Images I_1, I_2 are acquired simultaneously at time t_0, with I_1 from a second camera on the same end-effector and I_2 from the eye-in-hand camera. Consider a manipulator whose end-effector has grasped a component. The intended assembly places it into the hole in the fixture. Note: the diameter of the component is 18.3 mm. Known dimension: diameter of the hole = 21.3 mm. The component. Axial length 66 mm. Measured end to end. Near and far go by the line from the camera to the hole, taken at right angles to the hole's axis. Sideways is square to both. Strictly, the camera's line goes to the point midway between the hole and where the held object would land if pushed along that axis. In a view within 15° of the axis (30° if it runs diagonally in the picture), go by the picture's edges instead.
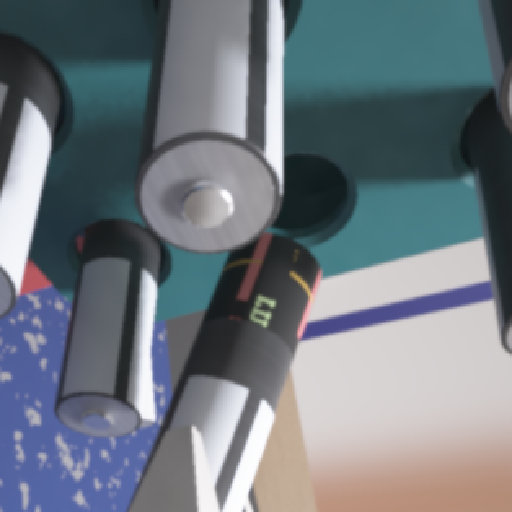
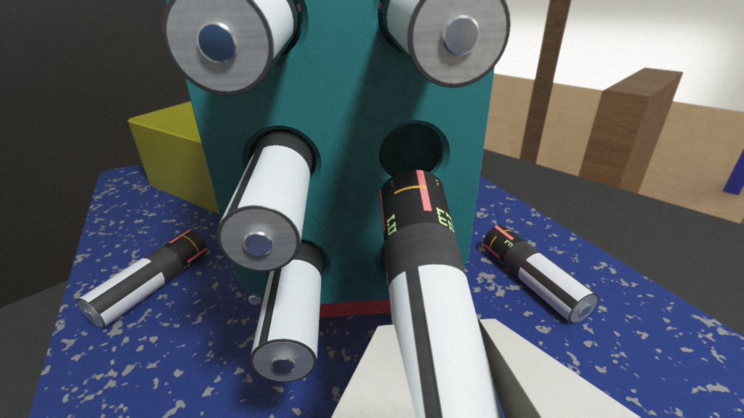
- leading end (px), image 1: [274, 266]
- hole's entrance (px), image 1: [294, 205]
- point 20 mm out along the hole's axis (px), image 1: [295, 281]
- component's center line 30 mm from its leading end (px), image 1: [224, 400]
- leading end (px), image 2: [411, 192]
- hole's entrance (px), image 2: [412, 157]
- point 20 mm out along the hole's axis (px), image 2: [423, 186]
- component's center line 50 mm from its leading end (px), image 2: [442, 370]
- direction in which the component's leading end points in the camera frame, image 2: [-0.06, -0.74, 0.67]
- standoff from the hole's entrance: 1.8 cm
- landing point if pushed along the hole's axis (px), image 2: [402, 166]
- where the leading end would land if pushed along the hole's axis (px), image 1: [275, 198]

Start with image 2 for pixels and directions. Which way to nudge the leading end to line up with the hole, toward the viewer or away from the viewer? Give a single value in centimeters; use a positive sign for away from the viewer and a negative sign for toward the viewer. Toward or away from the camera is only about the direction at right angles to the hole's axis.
-0.2

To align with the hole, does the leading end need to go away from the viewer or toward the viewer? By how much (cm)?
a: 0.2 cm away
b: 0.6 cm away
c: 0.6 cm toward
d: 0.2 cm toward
d

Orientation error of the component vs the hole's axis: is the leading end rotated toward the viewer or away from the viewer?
toward

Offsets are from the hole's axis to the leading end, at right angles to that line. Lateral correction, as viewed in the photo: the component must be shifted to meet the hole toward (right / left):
Right

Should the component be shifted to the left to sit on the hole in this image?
No
